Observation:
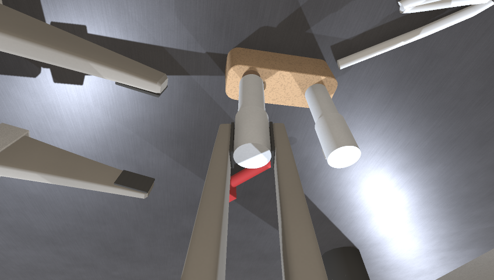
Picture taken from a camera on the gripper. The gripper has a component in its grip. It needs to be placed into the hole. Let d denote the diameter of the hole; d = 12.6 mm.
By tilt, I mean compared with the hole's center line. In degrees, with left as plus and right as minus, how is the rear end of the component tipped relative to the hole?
+3.9°
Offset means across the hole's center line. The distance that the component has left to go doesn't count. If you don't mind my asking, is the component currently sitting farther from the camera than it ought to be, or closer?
closer
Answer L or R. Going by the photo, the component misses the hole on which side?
L
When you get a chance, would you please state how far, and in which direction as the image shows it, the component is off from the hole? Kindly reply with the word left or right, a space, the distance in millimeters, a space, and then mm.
left 2.5 mm
